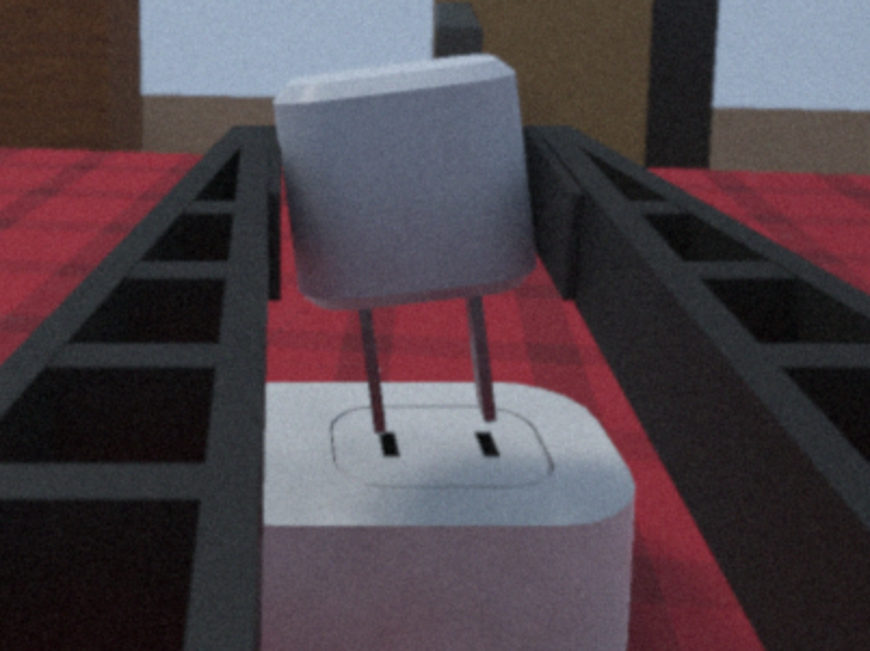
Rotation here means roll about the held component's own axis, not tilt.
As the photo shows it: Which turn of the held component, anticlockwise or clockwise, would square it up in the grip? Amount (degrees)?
Anticlockwise, 3 degrees
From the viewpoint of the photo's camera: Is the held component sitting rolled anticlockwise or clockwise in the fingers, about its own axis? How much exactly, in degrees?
Clockwise, 3 degrees
